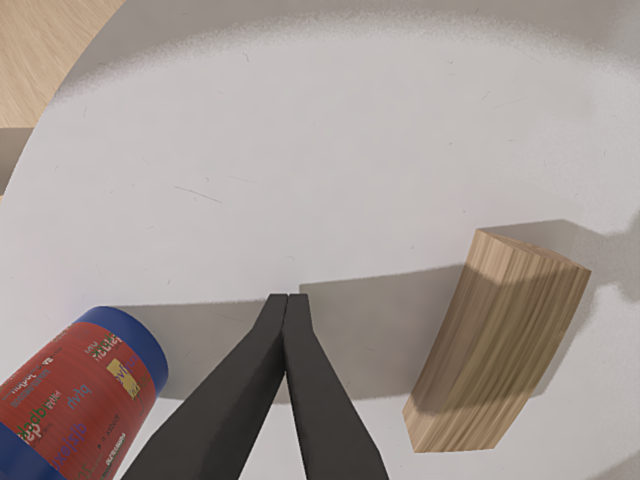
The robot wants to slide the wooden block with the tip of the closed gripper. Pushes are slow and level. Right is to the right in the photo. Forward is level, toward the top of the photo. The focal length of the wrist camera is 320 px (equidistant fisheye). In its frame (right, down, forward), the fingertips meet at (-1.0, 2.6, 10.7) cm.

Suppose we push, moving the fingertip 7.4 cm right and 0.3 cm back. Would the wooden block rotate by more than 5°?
Yes.

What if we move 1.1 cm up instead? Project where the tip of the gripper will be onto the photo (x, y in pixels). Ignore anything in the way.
(286, 333)

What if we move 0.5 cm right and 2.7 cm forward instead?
(304, 240)

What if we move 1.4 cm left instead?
(249, 315)
